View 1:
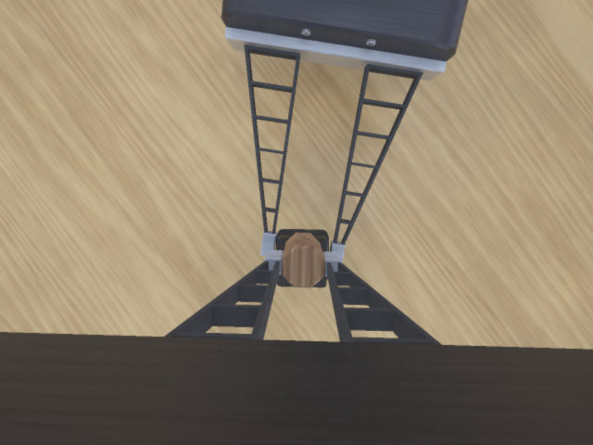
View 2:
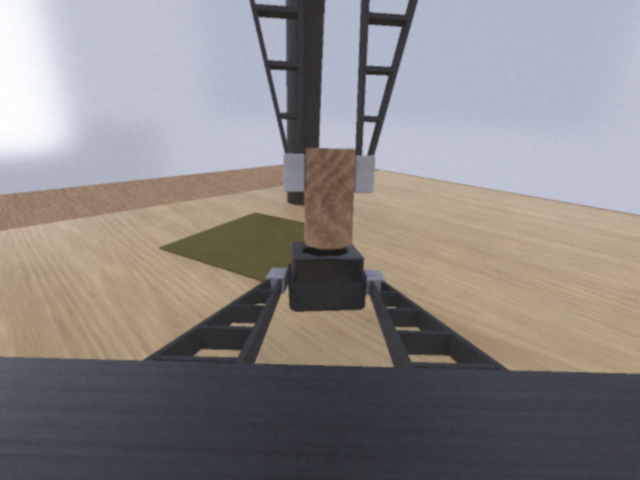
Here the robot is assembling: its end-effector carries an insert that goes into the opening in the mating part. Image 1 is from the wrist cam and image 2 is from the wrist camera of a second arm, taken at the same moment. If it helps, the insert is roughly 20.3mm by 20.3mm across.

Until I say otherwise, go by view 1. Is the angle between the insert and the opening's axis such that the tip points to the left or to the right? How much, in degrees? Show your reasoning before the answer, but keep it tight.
Tip at [302, 249]
30 mm back along its center line: [303, 261]
If it were straight, that would be at [302, 263]
The difference has a component of 0.9 px to the right
At about 1.96 px/mm, that's 0.9 / 1.96 = 0.5 mm
Its back end leans asin(0.5 / 30) = 1° that way, so its tip points to the left
Final answer: Left, 1°
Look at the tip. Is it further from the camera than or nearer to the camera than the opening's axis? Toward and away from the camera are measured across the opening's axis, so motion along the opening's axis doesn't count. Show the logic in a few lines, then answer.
View 1: tip at [302, 249], opening at [302, 263]
View 2: tip at [327, 243], opening at [325, 249]
Let g be the gap along the axis, d the offset away from view 1's camera, and s the offset to the right in view 1
s ≈ 0.1 mm
In view 1 it looks -8.5 mm out along the axis: 0.28 g + 0.96 d = -8.5
In view 2 it looks 2.8 mm out along the axis: 0.97 g + 0.25 d - 0.03 s = 2.8
Solving: g = 5.6 mm, d = -10.5 mm
Final answer: Nearer
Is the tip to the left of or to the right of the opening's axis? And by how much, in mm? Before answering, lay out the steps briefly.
Tip at [302, 249], opening at [302, 263]
Gap along the axis ≈ 5.6 mm
Pushed straight in, it lands at [302, 246]
Its miss has a component of 0.2 px to the right
Scale that way ≈ 1.61 px/mm
Offset = 0.2 / 1.61 = 0.1 mm
Final answer: Right, 0.1 mm
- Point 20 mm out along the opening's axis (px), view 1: [301, 273]
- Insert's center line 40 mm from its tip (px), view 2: [329, 150]
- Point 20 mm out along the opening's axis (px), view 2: [326, 208]
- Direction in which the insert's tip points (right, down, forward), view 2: [-0.01, 0.97, 0.25]
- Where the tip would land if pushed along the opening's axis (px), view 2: [327, 255]
